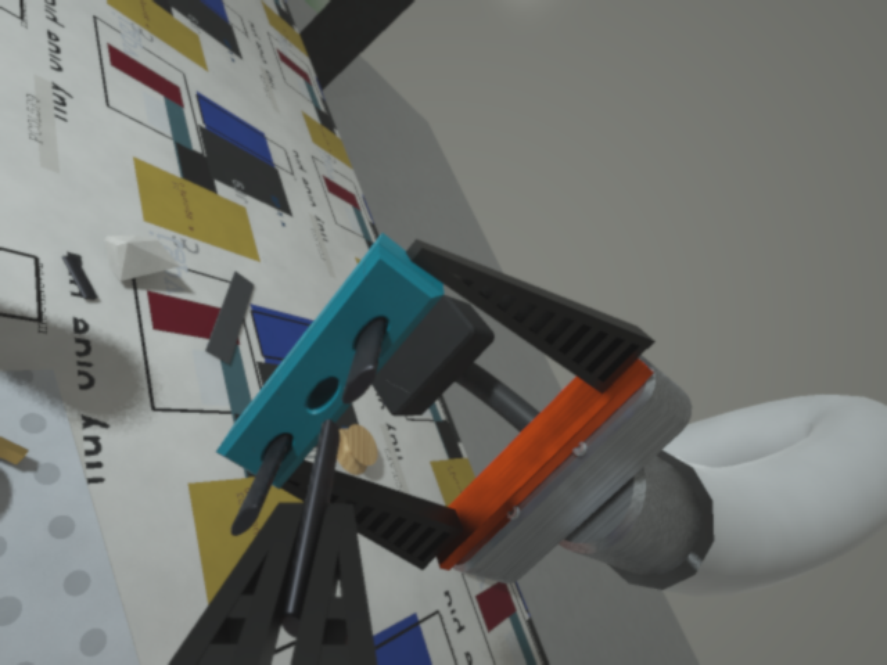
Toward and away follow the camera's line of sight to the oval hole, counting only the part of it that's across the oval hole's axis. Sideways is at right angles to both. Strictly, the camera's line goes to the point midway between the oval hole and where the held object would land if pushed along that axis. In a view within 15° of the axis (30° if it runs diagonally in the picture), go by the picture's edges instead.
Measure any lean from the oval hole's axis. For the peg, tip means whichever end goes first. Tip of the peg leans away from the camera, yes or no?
No

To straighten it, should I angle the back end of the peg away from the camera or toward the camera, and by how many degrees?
Toward the camera, 21 degrees

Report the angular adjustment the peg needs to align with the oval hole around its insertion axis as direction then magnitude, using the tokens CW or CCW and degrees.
CW 35

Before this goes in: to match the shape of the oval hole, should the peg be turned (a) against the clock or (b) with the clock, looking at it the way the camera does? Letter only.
b

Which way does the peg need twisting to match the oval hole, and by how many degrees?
Clockwise, 35°

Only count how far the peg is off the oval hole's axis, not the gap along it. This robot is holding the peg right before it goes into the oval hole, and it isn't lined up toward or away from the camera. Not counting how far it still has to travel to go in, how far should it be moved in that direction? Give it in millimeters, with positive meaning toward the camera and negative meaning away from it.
-8 mm

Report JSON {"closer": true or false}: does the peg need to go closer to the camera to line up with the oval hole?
{"closer": false}

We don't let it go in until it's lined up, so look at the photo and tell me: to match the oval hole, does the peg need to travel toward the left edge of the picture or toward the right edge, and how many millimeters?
Toward the left edge, 4 mm

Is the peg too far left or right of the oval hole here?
right
